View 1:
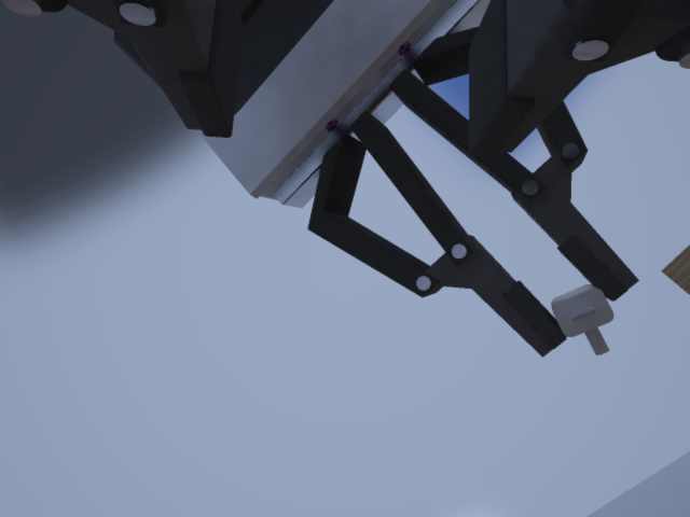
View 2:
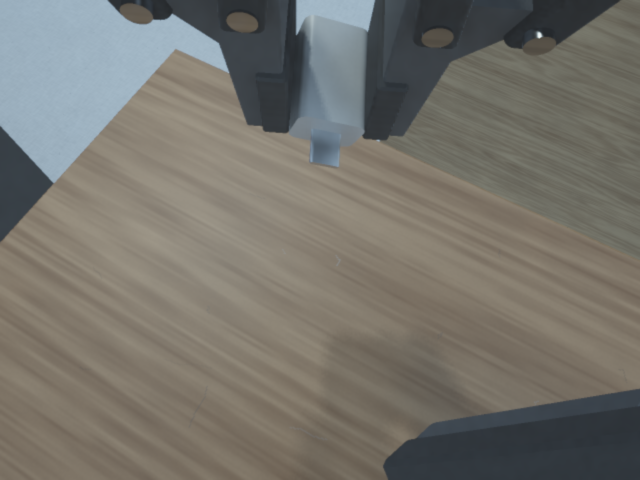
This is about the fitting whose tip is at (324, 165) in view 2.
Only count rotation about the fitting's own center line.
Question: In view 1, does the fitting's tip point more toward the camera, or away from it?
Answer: Toward

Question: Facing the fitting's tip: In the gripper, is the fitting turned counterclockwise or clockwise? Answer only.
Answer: Clockwise

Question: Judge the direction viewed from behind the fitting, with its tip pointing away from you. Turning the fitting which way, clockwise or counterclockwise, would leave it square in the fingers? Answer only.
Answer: Clockwise
